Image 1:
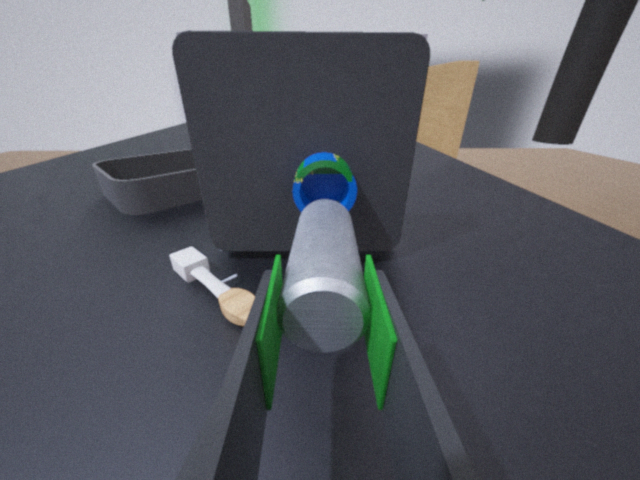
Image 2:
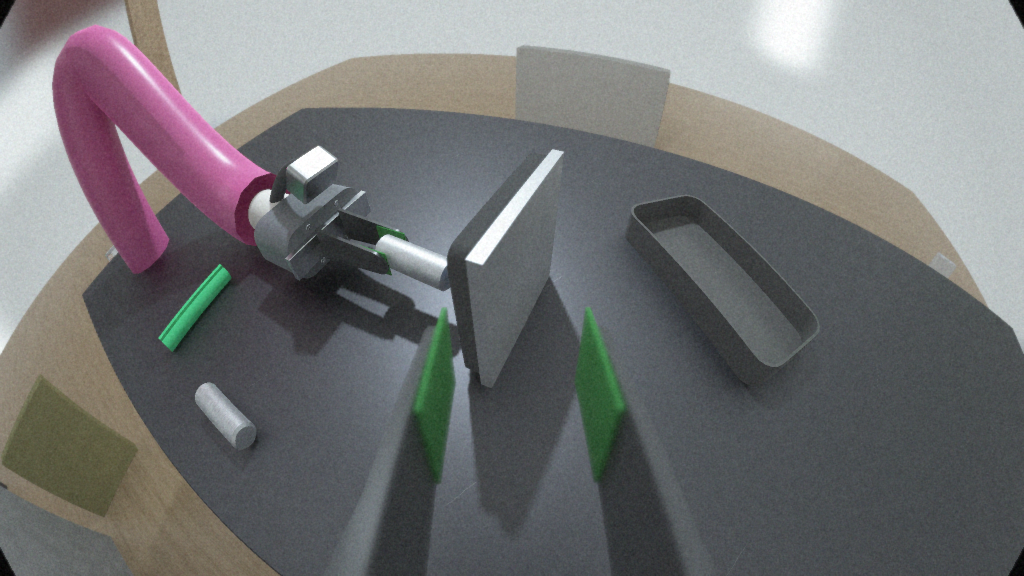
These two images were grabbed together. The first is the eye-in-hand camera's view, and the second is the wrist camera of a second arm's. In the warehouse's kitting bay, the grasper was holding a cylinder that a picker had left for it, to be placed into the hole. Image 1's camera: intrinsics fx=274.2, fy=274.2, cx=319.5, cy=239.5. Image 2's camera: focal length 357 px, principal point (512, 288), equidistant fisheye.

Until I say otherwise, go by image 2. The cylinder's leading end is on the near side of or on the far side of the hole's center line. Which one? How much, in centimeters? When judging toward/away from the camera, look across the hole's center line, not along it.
far side, 0.68 cm

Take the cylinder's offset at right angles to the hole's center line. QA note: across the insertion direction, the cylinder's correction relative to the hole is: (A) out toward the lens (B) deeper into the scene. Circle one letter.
A

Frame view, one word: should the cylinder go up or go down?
up

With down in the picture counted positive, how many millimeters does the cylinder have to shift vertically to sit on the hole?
-5.4 mm

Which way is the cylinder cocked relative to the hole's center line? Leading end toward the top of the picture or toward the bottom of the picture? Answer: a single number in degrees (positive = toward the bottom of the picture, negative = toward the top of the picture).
3

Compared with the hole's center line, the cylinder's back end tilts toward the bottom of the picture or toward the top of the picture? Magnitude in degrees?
up, 3°
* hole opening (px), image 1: (324, 192)
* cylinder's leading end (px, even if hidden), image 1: (325, 223)
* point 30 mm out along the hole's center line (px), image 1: (326, 218)
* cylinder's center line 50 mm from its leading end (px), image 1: (323, 293)
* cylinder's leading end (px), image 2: (451, 276)
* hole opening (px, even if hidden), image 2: (470, 274)
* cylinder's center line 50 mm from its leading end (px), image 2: (394, 253)
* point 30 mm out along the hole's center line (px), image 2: (431, 261)
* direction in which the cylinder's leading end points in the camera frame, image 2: [0.90, 0.36, -0.24]
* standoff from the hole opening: 1.54 cm
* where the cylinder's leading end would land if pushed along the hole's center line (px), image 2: (471, 283)
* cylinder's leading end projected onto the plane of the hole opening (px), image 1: (324, 209)
